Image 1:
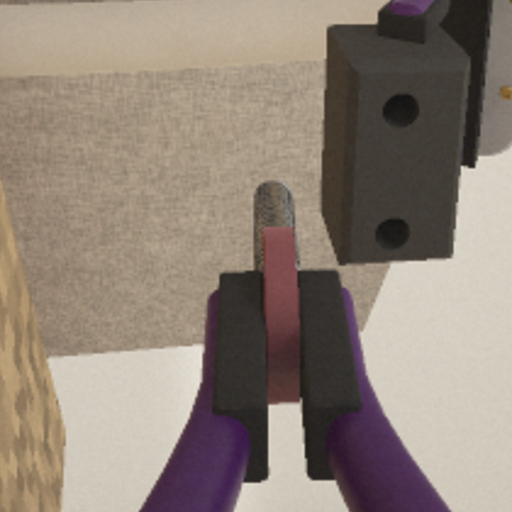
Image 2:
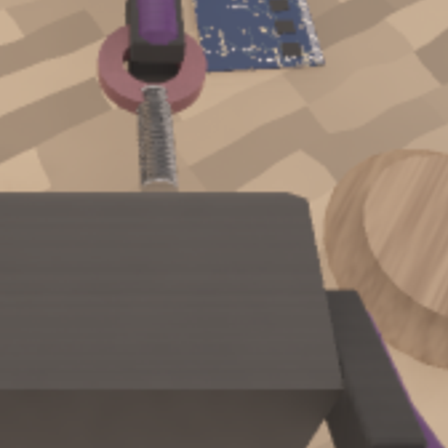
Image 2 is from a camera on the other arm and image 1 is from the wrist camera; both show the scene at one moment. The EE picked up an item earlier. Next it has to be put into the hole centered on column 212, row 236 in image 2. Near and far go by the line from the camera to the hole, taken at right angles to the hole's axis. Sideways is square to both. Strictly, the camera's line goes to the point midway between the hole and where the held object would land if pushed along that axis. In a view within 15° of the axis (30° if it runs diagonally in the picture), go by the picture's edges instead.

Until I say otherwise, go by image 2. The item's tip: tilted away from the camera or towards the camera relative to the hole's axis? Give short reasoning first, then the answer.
Tip at (159, 191)
30 mm back along its center line: (152, 77)
If it were straight, that would be at (152, 69)
The difference has a component of 7.4 px away from the camera
At about 2.55 px/mm, that's 7.4 / 2.55 = 2.9 mm
Its rear end leans asin(2.9 / 30) = 6° that way, so its tip points towards the camera
Answer: Towards
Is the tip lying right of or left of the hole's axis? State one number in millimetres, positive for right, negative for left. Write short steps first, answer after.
Tip at (159, 191), hole at (212, 236)
Gap along the axis ≈ 25.1 mm
Pushed straight in, it lands at (166, 317)
Its miss has a component of 51.2 px left
Scale that way ≈ 5.91 px/mm
Offset = 51.2 / 5.91 = 8.7 mm
Answer: -8.7
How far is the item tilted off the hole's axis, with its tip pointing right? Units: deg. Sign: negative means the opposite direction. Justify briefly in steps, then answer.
Tip at (159, 191)
30 mm back along its center line: (152, 77)
If it were straight, that would be at (152, 69)
The difference has a component of 1.0 px left
At about 4.36 px/mm, that's 1.0 / 4.36 = 0.2 mm
Its rear end leans asin(0.2 / 30) = 0° that way
Answer: 0
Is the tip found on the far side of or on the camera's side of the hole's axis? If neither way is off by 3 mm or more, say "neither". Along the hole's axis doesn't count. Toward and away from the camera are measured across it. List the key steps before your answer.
Image 2: tip at (159, 191), hole at (212, 236)
Image 1: tip at (273, 196), hole at (401, 110)
Let g be the gap along the axis, d the offset away from image 2's camera, and s the offset to the right in image 2
s ≈ -8.7 mm
In image 2 it looks 9.4 mm out along the axis: 0.91 g - 0.42 d - 0.01 s = 9.4
In image 1 it looks -30.3 mm across the axis (right is positive): -0.77 d + 0.64 s = -30.3
Solving: g = 25.1 mm, d = 32.1 mm
Answer: Far side
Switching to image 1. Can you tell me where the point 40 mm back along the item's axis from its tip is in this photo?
(281, 344)
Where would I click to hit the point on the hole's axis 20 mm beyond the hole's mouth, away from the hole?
(428, 153)
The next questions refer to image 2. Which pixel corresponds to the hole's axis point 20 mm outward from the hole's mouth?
(201, 125)
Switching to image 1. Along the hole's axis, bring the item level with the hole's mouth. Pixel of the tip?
(259, 136)
